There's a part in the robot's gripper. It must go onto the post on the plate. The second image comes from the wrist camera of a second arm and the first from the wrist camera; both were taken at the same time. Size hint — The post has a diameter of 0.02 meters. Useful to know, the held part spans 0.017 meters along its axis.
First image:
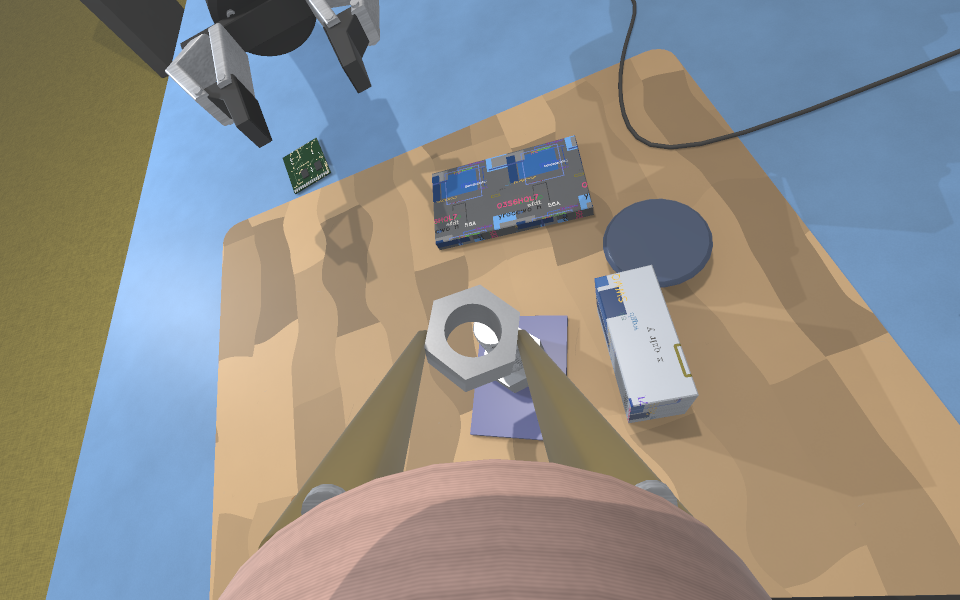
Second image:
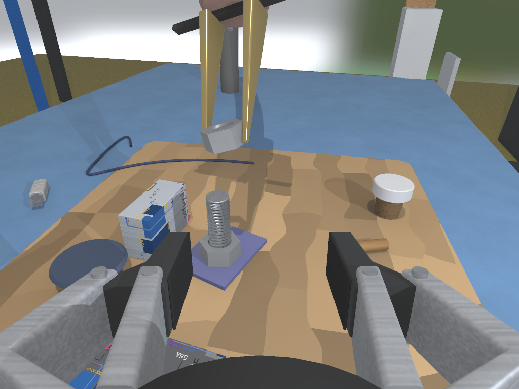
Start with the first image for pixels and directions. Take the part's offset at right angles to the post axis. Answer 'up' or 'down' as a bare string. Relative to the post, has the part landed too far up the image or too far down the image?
down
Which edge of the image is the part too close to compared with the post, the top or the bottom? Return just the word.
bottom
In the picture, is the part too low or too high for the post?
It's too low in the picture.
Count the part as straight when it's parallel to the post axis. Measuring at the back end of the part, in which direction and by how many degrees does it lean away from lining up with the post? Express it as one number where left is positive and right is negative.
-17°
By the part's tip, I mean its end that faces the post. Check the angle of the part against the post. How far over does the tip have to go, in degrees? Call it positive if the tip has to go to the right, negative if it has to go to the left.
+17°
